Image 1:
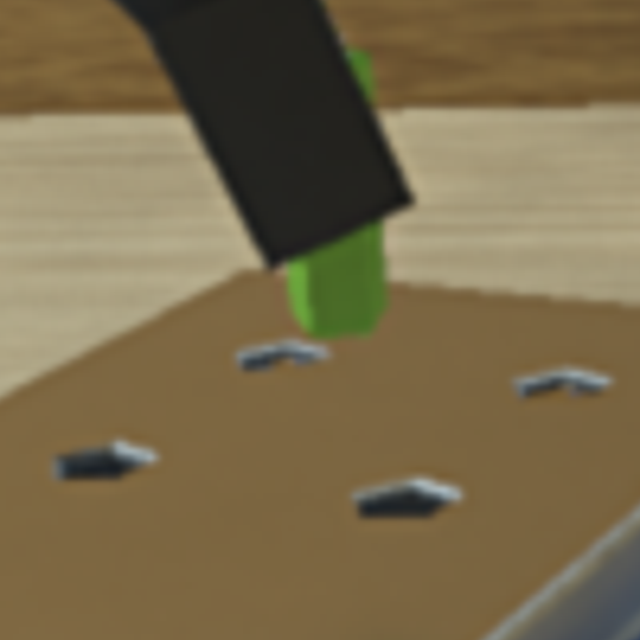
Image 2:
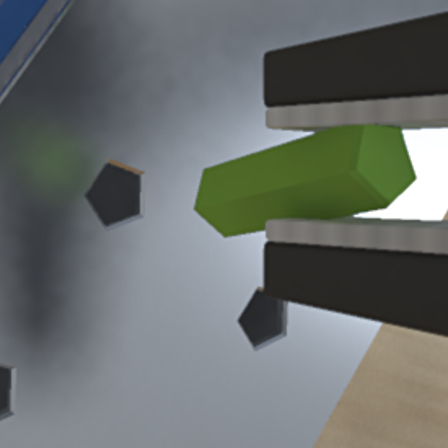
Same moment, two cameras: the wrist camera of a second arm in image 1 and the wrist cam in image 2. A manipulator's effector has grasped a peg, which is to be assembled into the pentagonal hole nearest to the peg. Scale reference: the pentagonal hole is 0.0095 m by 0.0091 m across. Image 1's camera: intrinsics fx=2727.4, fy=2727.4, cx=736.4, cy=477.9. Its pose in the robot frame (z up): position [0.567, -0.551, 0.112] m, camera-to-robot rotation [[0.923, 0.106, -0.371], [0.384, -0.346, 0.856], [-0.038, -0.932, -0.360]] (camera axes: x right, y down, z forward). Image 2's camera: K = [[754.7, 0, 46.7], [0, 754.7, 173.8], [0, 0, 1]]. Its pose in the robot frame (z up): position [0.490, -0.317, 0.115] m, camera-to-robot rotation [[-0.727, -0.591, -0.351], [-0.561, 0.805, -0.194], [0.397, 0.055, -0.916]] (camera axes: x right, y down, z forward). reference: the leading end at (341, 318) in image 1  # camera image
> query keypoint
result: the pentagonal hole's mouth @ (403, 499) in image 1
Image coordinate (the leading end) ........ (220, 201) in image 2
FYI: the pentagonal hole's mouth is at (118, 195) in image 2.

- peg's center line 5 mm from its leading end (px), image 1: (337, 271)
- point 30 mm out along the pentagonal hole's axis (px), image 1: (376, 193)
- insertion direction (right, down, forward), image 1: [0.04, 0.93, 0.36]
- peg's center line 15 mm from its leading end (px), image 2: (304, 180)
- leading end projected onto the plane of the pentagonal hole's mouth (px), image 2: (143, 189)
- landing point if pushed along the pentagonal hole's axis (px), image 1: (359, 508)
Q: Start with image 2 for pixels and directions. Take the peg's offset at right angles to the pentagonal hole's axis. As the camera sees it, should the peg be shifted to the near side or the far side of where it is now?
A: the near side
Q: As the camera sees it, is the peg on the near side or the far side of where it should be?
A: the far side
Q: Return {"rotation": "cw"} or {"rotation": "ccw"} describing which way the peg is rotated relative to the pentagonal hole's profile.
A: {"rotation": "ccw"}
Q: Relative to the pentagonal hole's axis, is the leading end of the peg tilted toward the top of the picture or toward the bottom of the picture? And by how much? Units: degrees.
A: down, 13.5°
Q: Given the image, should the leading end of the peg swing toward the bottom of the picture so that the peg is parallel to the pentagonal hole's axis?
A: no
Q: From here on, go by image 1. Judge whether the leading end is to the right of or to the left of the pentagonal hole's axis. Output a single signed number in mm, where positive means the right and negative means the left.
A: -4.3
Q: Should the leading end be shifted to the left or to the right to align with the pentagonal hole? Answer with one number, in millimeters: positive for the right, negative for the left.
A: 4.3
